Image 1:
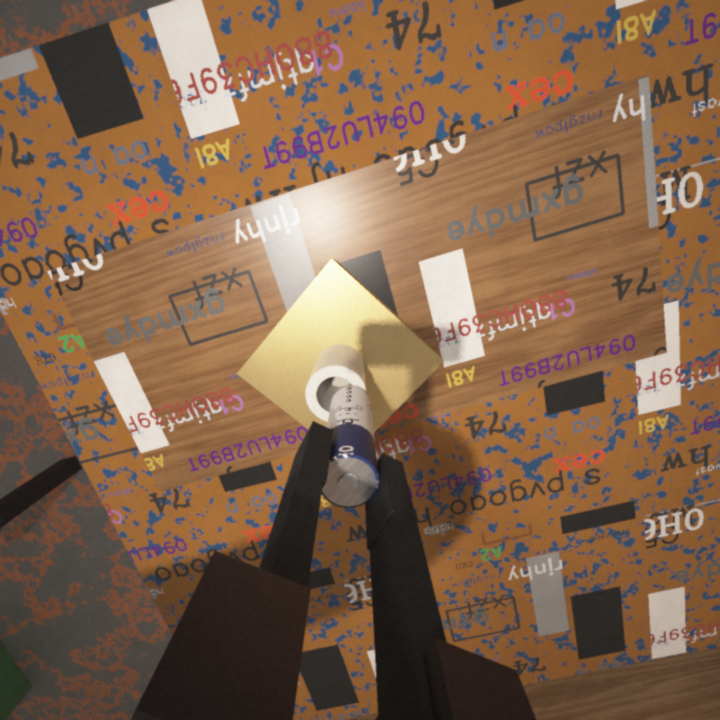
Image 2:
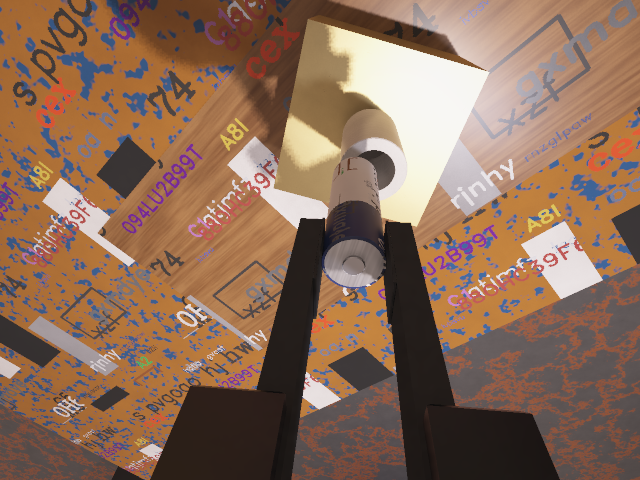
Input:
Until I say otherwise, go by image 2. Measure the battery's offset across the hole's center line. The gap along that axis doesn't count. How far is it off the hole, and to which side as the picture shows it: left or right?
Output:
9 mm to the left
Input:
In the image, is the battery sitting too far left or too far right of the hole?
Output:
Left
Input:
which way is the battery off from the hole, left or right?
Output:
left
